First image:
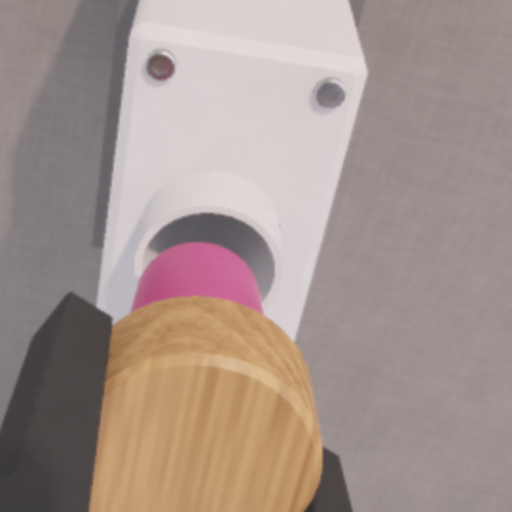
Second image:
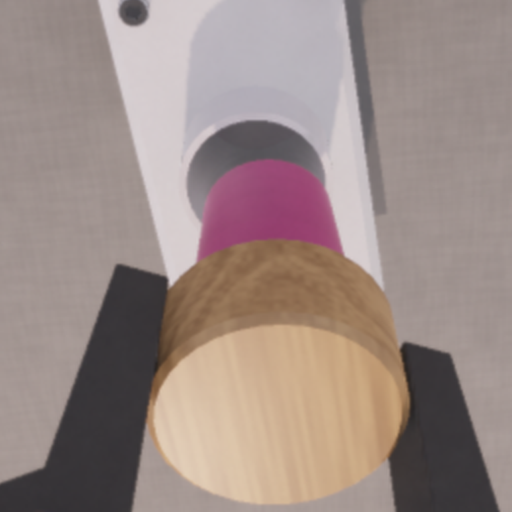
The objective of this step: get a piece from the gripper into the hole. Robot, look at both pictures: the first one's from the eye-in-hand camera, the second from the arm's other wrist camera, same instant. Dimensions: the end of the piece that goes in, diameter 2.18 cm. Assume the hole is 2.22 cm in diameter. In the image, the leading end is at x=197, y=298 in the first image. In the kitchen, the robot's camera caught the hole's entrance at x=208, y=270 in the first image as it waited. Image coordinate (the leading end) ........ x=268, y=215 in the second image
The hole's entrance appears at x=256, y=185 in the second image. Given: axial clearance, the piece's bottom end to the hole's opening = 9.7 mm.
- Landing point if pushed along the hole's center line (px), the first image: x=199, y=265
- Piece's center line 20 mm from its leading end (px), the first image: x=196, y=365
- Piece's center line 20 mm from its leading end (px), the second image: x=272, y=297
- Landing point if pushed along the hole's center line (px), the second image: x=267, y=188
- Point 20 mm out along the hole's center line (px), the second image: x=257, y=244
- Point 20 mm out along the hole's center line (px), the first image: x=204, y=344

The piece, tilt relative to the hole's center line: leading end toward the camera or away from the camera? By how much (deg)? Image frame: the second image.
Toward, 7.2 deg

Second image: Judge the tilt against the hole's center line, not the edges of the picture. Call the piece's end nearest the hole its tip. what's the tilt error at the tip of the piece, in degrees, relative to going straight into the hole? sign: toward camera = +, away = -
+7.2°
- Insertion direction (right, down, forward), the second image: [-0.02, -0.47, 0.88]
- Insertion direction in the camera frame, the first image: [0.04, -0.58, 0.81]

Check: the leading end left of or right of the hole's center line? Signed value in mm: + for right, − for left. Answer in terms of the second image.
1.7

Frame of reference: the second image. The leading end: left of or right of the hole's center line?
Right
